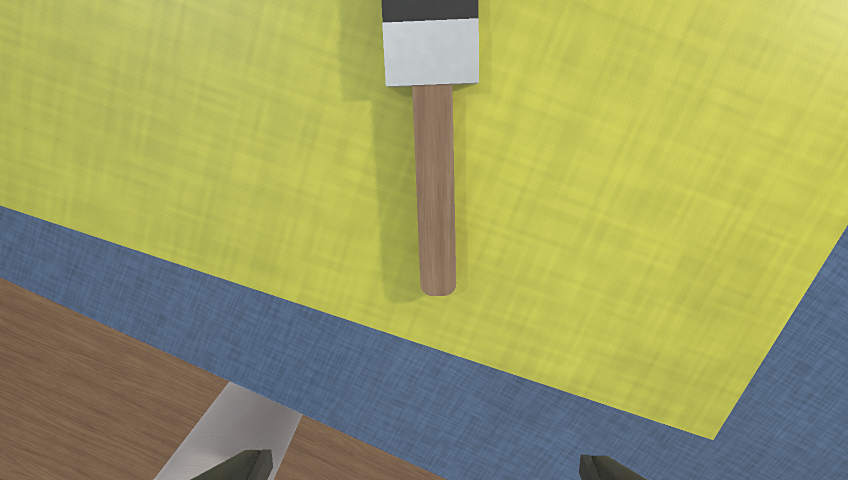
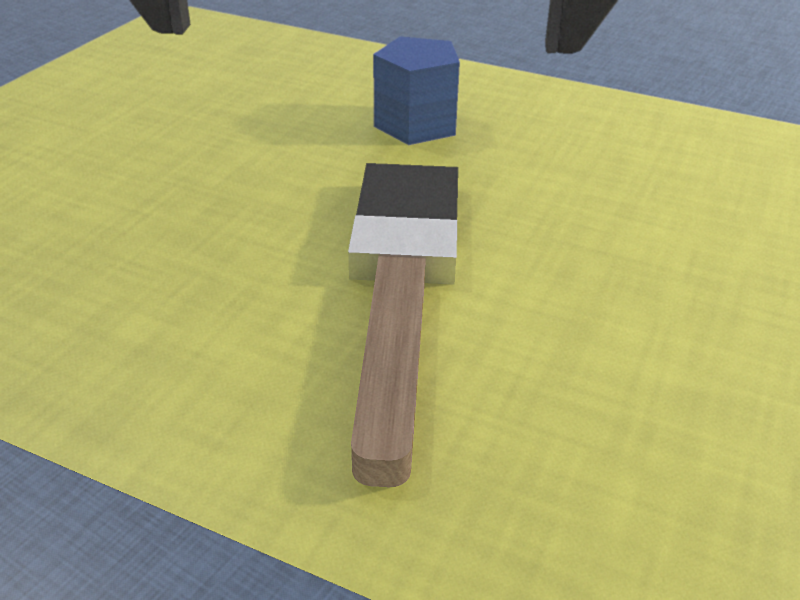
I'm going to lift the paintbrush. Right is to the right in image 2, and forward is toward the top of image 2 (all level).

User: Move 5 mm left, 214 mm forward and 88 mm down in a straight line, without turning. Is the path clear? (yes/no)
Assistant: yes
